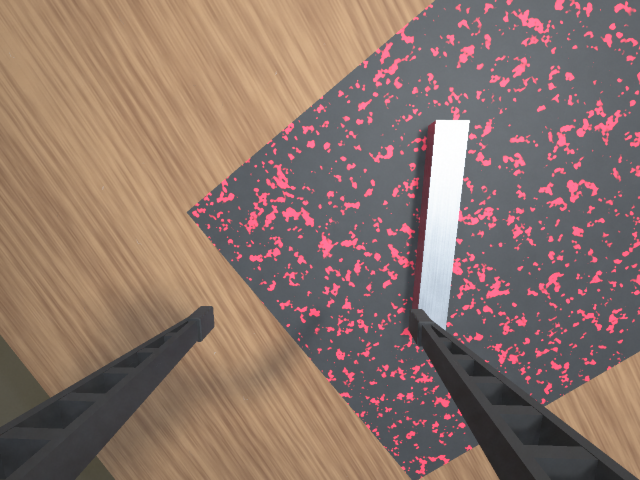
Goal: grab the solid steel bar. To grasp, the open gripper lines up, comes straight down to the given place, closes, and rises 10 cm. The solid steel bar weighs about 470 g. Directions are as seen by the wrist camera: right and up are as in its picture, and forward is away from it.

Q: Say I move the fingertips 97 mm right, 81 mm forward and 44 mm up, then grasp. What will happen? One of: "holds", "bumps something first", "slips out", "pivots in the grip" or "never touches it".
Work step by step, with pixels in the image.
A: Open fingertips: (374, 233) and (498, 234)
Their height above the table: 5 mm
Way in: clear.
The fingers overlap it by 11 mm from their tips.
Width at the pads: 23 mm
Once gripped, the pads press on it head-on.
Weight: about 470 g
Center of mass: (436, 235), 0 mm horizontally from the middle of where it's gripped
The pads can hold that.
Answer: holds

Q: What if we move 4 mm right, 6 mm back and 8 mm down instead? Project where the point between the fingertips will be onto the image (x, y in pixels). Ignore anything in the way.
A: (317, 338)

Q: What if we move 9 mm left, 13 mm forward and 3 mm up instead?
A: (295, 306)
